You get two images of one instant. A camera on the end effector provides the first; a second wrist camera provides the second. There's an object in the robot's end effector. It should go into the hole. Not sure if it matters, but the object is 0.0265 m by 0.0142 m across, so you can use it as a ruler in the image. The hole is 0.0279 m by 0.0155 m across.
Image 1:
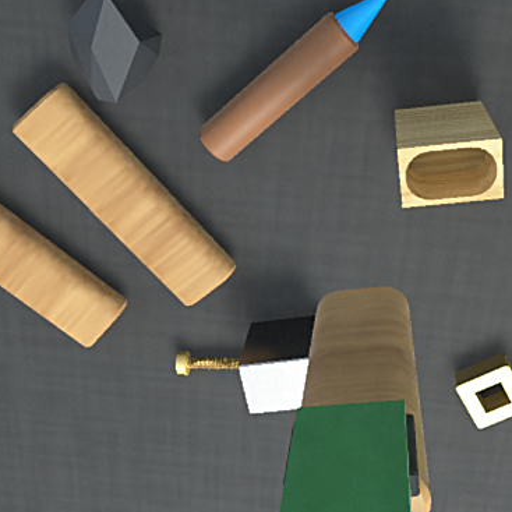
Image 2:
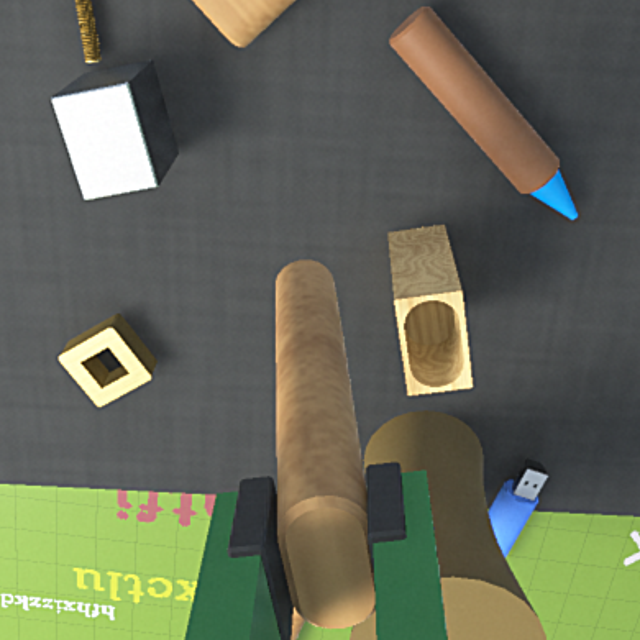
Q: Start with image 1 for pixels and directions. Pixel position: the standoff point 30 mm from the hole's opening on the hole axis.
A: (460, 208)

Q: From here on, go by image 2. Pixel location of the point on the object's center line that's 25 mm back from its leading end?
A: (313, 358)

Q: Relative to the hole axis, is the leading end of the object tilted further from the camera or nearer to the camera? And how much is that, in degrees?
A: 1° nearer

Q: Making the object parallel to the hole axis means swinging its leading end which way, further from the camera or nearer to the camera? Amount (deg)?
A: 1° further

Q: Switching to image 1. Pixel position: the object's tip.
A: (362, 309)

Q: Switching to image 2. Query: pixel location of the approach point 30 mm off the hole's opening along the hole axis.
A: (444, 402)

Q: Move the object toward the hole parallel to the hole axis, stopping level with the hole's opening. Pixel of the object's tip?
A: (313, 263)

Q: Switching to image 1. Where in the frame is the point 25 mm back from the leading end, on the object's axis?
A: (361, 347)

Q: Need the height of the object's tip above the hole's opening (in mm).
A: 26.8

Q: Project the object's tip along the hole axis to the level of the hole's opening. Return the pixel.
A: (364, 270)

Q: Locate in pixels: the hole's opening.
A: (451, 173)

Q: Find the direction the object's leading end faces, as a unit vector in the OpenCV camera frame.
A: [0.02, -0.35, 0.93]

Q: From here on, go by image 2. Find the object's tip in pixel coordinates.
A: (309, 307)

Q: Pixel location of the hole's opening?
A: (434, 344)

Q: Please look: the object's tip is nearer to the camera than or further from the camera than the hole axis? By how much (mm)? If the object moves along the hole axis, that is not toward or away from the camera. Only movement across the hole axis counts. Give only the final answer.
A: 26.6 mm nearer

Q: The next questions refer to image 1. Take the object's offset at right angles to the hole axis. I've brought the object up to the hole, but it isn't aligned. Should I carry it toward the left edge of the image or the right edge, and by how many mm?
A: The right edge, 29.4 mm
